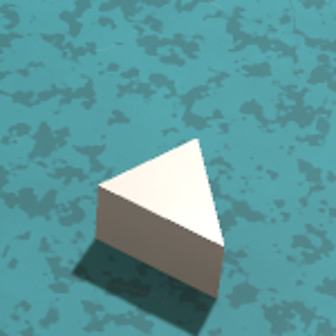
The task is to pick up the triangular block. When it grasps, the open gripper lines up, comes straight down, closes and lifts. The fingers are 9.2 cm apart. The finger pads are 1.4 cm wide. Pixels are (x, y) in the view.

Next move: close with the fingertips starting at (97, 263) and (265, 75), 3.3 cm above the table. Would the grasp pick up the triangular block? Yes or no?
No
